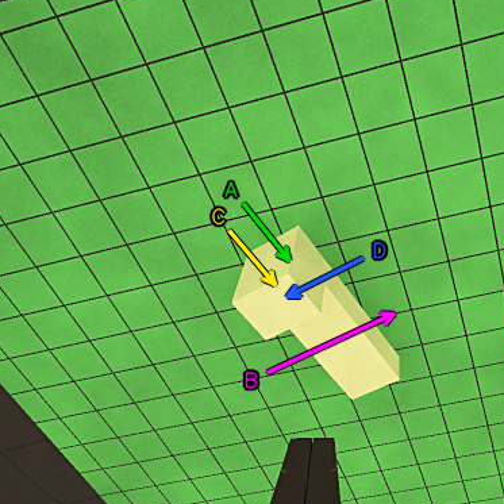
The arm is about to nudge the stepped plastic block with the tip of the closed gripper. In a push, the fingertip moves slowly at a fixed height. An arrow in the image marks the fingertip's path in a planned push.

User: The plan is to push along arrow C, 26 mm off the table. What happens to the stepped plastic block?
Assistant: It slides along with almost no turn.
